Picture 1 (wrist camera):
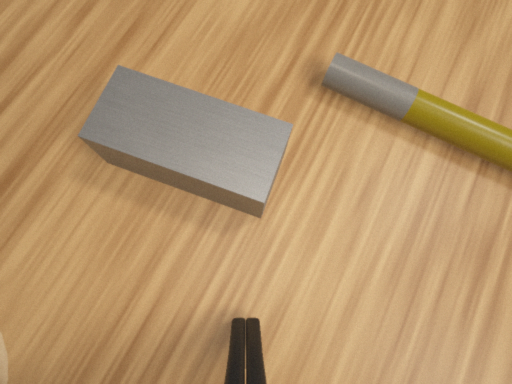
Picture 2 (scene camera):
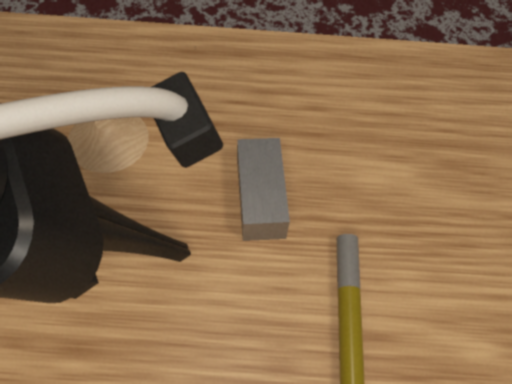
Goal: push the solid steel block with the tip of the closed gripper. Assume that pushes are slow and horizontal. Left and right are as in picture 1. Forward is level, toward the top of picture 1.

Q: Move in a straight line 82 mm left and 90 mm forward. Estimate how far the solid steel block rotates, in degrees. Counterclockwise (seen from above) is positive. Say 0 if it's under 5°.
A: -9

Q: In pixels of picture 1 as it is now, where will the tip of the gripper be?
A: [67, 116]

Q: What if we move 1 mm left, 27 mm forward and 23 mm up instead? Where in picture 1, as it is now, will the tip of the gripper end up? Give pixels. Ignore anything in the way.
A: [244, 250]

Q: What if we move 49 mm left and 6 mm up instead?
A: [111, 330]
